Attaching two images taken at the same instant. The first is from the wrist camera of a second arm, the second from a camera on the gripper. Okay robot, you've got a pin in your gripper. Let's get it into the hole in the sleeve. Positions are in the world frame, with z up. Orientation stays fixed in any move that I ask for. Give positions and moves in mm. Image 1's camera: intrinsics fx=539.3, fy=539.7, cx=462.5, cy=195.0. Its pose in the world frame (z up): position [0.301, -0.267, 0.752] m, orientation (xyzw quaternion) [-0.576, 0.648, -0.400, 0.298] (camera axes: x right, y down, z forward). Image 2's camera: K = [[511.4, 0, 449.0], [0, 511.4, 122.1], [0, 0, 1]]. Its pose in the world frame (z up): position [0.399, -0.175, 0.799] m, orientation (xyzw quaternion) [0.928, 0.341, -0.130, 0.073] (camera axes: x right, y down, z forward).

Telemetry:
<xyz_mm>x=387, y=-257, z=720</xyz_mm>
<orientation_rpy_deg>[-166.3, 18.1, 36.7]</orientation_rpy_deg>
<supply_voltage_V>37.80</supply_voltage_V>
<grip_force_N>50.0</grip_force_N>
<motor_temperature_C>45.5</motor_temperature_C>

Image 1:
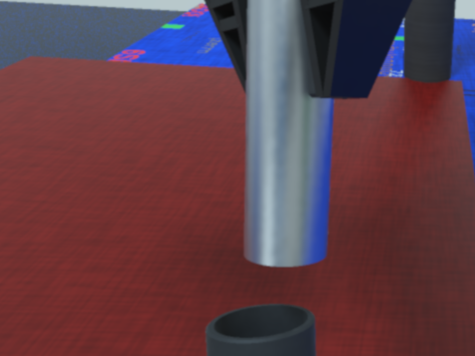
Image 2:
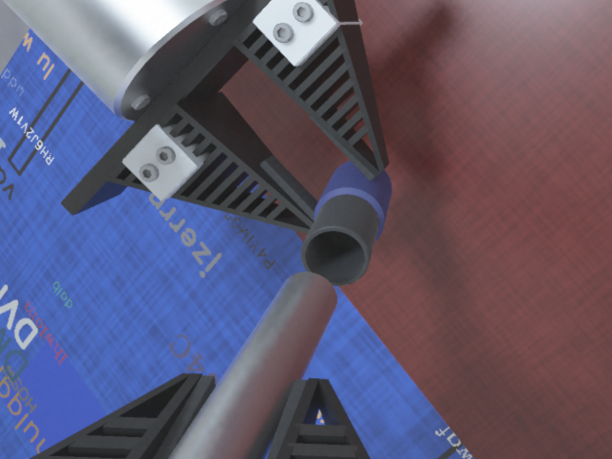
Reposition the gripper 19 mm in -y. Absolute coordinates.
x=387, y=-276, z=720

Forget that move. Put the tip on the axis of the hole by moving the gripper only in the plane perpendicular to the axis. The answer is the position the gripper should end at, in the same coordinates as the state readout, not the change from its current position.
x=388, y=-252, z=720
